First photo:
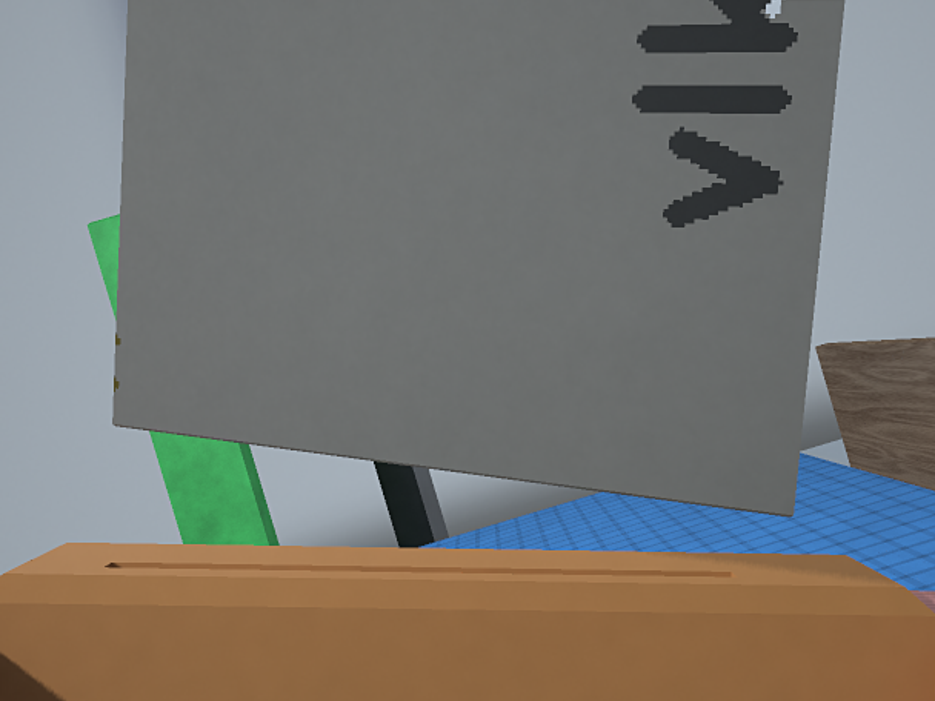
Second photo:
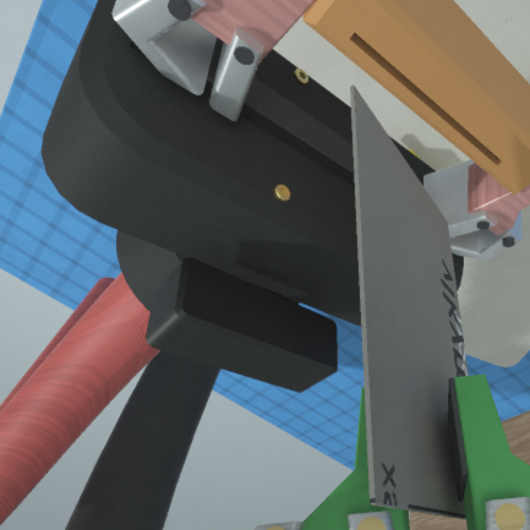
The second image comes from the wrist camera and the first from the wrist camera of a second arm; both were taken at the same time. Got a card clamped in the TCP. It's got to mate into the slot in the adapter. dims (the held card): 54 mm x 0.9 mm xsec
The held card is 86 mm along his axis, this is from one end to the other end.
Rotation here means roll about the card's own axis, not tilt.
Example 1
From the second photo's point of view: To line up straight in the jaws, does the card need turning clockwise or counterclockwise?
Clockwise
